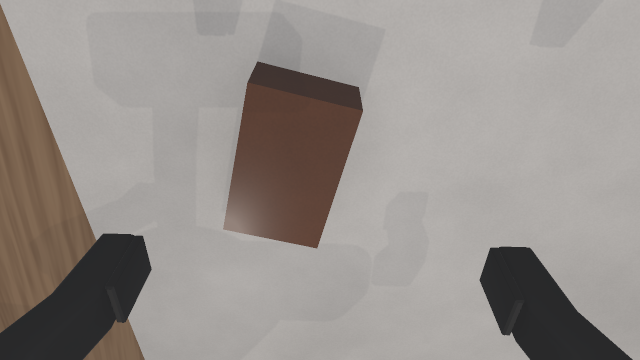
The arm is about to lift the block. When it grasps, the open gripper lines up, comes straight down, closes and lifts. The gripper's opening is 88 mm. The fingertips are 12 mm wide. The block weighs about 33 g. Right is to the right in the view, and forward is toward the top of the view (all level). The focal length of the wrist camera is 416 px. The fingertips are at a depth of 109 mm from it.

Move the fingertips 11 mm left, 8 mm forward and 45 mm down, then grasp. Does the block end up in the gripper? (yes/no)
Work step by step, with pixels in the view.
Open fingertips: (159, 142) and (416, 151)
Their height above the table: 6 mm
Way in: clear.
The fingers overlap it by 13 mm from their tips.
Width at the pads: 36 mm
Once gripped, the pads press on it about 10° from head-on.
Weight: about 33 g
Center of mass: (289, 160), 3 mm horizontally from the middle of where it's gripped
The pads can hold that.
Answer: yes

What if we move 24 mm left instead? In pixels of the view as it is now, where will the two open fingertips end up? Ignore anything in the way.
(57, 251) and (392, 262)

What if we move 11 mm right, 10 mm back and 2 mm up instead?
(193, 285) and (518, 295)

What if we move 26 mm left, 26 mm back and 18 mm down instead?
(106, 273) and (371, 281)
